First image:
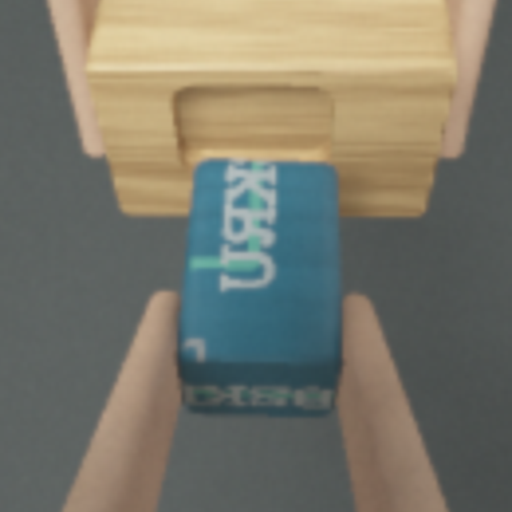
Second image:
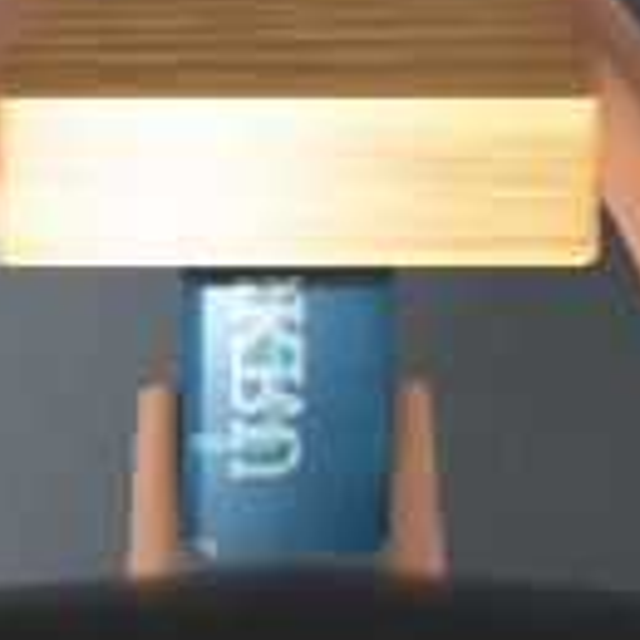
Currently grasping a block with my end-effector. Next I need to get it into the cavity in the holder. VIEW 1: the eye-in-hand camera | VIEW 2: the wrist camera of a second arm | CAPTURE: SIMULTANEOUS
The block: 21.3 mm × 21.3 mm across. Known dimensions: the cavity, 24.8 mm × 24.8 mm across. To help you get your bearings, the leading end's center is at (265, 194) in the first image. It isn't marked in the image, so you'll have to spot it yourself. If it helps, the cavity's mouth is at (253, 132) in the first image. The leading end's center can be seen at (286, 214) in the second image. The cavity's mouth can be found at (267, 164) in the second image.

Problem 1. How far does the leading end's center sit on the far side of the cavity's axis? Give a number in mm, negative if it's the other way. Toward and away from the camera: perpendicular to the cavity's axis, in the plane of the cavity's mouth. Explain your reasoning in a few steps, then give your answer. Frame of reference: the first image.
The first image: leading end at (265, 194), cavity at (253, 132)
The second image: leading end at (286, 214), cavity at (267, 164)
Let g be the gap along the axis, d the offset away from the first image's camera, and s the offset to the right in the first image
s ≈ 2.0 mm
In the first image it looks 9.4 mm out along the axis: 0.83 g + 0.56 d = 9.4
In the second image it looks 4.9 mm out along the axis: 0.85 g - 0.52 d = 4.9
Solving: g = 8.4 mm, d = 4.3 mm
Answer: 4.3
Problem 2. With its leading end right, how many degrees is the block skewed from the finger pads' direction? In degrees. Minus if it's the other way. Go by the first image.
1
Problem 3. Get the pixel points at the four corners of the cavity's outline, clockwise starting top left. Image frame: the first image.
(167, 85), (336, 85), (329, 174), (181, 173)
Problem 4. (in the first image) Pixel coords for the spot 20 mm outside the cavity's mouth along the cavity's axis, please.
(250, 250)
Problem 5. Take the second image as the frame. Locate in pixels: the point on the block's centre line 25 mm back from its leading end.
(284, 432)
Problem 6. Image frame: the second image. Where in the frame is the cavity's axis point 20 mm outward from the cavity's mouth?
(268, 346)
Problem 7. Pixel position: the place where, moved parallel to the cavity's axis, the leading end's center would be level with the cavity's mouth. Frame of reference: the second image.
(286, 139)
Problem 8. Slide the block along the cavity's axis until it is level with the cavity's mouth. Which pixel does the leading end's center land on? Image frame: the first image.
(266, 148)
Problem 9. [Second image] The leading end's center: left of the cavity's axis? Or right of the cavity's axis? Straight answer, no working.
Right
